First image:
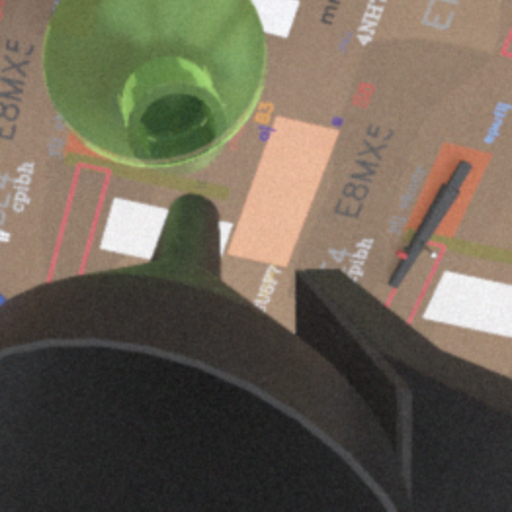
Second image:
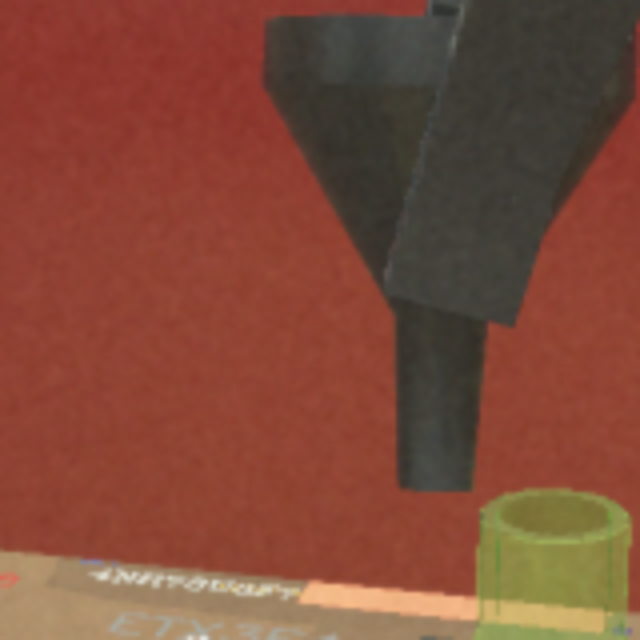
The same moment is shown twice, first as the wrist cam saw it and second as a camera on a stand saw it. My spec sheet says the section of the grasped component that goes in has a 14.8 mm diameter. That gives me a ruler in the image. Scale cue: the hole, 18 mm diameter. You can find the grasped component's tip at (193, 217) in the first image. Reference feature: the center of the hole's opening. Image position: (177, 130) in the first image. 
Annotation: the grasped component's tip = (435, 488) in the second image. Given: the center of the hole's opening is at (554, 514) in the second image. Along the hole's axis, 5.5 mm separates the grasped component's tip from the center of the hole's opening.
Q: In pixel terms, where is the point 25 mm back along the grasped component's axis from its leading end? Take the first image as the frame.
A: (182, 288)

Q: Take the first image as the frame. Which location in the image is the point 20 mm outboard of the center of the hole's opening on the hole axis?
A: (192, 173)

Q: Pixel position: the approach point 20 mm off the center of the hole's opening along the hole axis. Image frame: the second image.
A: (558, 393)

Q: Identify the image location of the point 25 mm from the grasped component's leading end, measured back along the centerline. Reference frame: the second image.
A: (440, 327)

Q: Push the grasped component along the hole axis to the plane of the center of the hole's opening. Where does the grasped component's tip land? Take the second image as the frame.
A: (434, 521)

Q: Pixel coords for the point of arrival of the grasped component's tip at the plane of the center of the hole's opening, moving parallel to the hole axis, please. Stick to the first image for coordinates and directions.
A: (189, 203)

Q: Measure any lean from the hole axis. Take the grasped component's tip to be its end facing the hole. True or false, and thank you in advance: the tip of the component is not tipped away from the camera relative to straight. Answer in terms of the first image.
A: False

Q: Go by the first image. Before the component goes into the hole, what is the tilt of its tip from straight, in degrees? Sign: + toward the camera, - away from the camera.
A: -6.1°

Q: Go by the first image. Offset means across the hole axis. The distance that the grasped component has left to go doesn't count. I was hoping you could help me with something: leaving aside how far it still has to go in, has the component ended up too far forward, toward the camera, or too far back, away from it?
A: back

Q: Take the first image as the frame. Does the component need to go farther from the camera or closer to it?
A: Closer to the camera, by 19.2 mm.

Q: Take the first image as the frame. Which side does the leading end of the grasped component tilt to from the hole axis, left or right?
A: Right
